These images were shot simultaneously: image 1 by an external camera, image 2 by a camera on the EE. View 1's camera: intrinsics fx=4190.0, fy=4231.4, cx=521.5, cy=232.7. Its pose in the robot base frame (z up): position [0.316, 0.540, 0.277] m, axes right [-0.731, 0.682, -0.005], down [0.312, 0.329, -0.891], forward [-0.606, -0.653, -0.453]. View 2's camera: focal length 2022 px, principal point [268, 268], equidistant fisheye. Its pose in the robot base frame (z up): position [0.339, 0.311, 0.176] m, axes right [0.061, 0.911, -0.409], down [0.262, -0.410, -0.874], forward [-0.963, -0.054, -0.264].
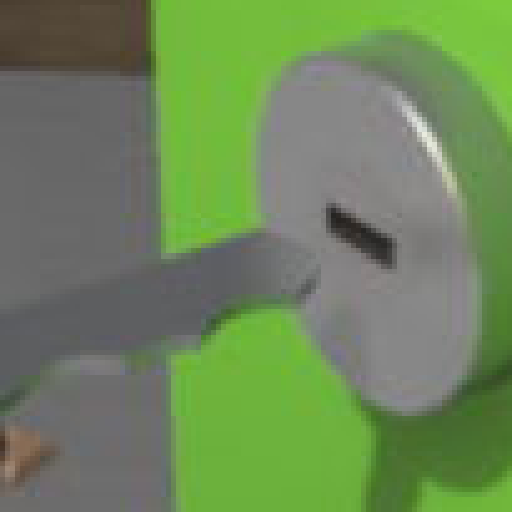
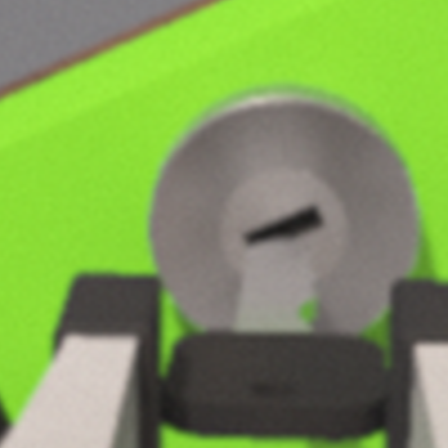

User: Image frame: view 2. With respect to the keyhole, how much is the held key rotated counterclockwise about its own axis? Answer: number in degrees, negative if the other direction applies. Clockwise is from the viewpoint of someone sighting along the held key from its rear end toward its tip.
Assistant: -25.2
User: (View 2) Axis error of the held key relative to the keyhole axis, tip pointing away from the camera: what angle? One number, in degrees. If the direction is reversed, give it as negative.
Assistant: 0.0
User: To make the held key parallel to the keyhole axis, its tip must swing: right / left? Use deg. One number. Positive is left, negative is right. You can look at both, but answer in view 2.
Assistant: 1.3
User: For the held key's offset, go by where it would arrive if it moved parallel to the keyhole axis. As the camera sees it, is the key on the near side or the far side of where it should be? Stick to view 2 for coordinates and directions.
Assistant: the far side
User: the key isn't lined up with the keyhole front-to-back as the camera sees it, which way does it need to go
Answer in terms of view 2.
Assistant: forward, toward the camera
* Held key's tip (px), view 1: [311, 264]
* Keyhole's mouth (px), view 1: [360, 236]
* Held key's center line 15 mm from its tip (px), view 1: [159, 315]
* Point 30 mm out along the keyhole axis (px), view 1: [57, 345]
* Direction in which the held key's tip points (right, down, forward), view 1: [0.79, -0.27, 0.54]
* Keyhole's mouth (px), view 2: [283, 230]
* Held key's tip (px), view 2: [286, 249]
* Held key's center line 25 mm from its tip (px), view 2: [281, 319]
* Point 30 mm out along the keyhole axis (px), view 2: [282, 311]
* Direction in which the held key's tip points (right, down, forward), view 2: [0.03, -0.29, 0.96]
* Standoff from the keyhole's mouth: 5.1 mm
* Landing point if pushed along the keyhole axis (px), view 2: [286, 237]
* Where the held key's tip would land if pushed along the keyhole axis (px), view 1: [360, 246]
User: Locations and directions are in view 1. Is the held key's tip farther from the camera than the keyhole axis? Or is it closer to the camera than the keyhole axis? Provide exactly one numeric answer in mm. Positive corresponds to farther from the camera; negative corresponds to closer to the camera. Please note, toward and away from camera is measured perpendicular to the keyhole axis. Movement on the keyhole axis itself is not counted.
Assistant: 0.5
